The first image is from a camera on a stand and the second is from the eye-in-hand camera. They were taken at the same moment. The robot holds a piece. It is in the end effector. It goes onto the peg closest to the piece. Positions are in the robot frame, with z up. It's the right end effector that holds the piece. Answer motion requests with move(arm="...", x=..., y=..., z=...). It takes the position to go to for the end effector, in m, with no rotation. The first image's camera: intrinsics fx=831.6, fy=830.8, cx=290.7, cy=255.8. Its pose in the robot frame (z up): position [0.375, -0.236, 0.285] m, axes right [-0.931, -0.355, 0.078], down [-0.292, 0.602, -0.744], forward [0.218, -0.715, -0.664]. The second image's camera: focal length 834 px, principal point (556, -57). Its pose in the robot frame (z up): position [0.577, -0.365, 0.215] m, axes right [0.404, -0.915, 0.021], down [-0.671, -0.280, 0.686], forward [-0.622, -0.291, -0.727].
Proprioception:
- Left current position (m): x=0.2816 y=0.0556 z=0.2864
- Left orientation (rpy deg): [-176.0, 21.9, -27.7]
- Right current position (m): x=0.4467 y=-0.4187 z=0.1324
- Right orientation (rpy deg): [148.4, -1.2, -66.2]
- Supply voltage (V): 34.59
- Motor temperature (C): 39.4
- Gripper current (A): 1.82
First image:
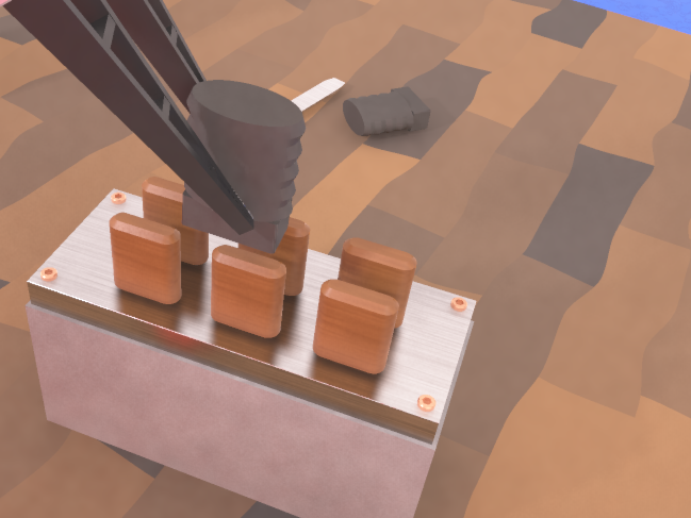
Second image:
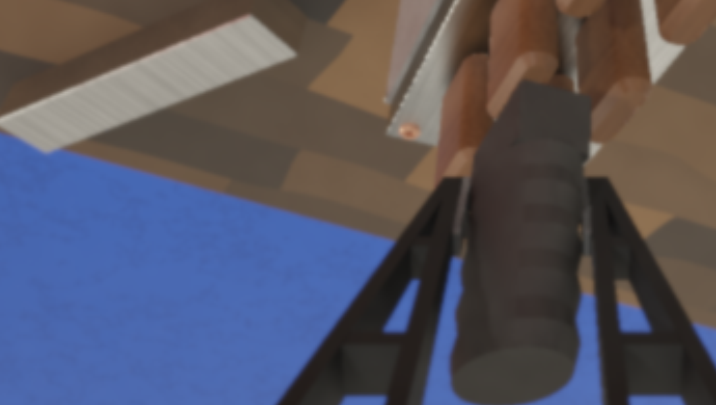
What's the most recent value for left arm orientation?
[-176.0, 21.9, -27.7]
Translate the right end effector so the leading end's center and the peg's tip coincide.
move(arm="right", x=0.4416, y=-0.4189, z=0.1212)
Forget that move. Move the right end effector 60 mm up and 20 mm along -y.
move(arm="right", x=0.4467, y=-0.4387, z=0.1924)
